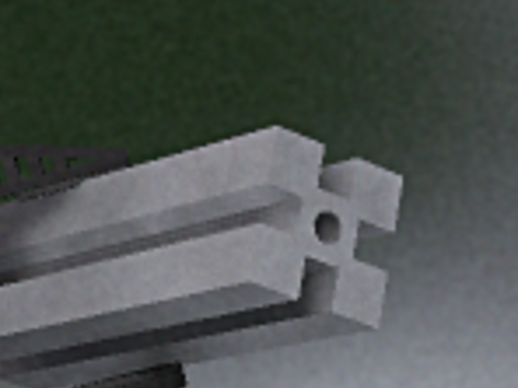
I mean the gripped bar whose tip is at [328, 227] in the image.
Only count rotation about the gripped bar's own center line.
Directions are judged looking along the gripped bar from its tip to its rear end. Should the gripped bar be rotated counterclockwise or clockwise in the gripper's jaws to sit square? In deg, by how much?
counterclockwise, 30°
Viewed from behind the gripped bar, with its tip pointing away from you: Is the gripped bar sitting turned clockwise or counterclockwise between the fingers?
counterclockwise
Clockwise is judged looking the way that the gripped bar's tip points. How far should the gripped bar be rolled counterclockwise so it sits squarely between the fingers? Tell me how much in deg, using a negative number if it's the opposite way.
-30
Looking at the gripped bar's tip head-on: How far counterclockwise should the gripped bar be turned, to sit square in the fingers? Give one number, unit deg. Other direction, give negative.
30
